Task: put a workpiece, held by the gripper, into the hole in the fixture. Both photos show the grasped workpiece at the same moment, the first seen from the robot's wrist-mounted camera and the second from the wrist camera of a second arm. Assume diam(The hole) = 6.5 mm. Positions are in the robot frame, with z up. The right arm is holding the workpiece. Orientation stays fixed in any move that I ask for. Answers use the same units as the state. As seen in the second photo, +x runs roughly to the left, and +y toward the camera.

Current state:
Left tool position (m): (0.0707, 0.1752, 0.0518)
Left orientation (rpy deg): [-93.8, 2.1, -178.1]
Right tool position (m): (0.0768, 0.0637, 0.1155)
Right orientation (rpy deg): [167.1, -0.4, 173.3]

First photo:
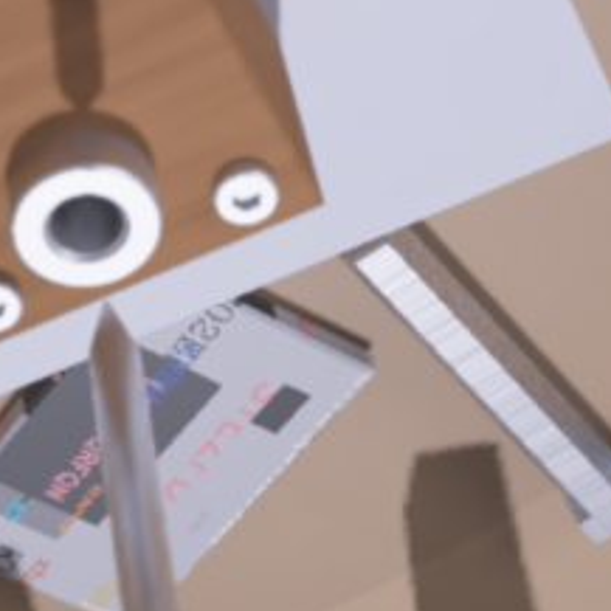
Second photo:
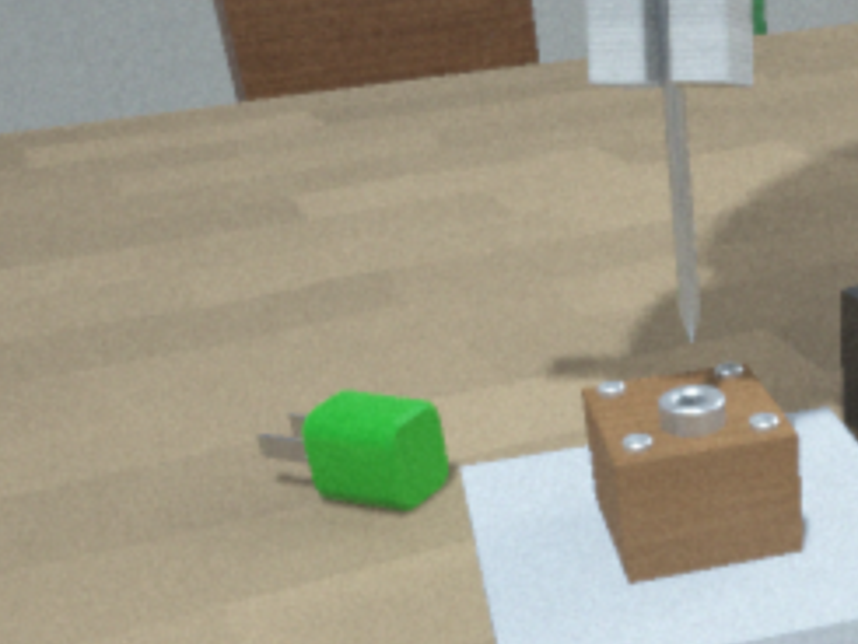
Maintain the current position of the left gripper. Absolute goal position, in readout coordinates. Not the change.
(0.0707, 0.1752, 0.0518)
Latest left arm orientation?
[-93.8, 2.1, -178.1]
